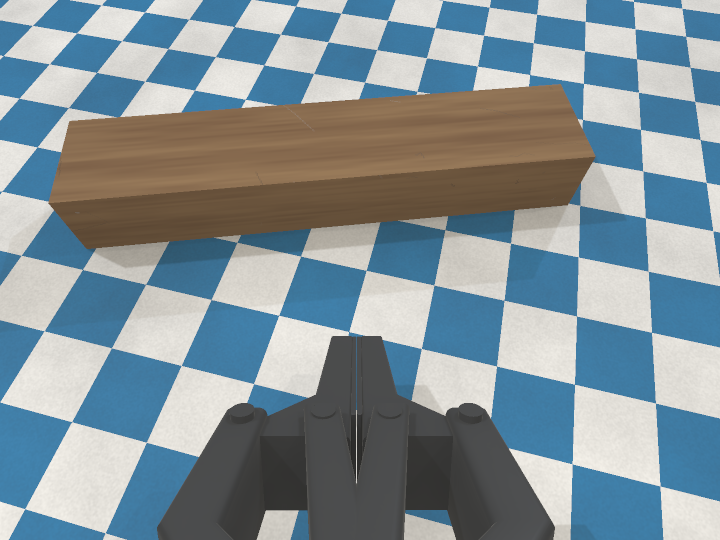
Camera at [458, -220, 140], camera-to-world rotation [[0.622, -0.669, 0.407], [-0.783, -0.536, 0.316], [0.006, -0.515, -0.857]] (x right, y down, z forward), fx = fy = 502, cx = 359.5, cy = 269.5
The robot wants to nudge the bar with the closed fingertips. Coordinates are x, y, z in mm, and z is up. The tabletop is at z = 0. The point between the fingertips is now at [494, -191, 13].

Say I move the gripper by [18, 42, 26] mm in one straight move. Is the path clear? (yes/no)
yes

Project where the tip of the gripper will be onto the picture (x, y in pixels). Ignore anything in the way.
[272, 183]

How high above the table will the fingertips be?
39 mm
